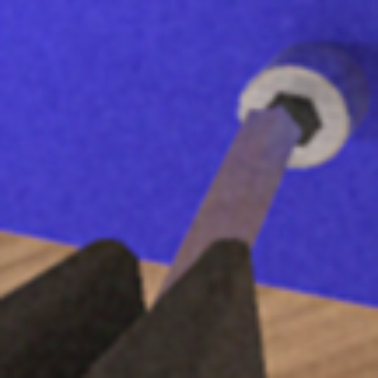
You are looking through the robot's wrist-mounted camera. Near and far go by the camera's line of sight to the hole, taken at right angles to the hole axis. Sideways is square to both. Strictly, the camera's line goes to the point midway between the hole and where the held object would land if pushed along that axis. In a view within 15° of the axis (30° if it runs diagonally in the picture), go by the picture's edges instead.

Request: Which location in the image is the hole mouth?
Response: [291, 119]
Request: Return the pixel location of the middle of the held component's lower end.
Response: [269, 131]
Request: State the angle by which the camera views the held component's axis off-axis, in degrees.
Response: 28°
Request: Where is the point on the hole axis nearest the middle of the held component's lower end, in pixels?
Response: [268, 146]
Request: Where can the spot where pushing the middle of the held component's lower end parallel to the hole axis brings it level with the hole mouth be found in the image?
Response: [293, 105]
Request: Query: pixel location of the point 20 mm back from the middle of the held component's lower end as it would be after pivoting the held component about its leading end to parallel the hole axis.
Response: [196, 214]
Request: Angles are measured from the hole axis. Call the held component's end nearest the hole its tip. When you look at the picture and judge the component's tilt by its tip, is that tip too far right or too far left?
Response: The tip is too far left.
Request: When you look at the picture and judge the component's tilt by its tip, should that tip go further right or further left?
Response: The tip should go further right.
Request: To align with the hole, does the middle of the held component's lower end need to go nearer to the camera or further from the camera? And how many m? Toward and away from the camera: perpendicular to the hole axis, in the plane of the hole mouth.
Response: further, 0.002 m
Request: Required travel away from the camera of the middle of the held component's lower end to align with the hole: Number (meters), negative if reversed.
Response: 0.002
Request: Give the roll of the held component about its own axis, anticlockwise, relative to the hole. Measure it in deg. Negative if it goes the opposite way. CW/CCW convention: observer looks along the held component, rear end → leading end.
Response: 13
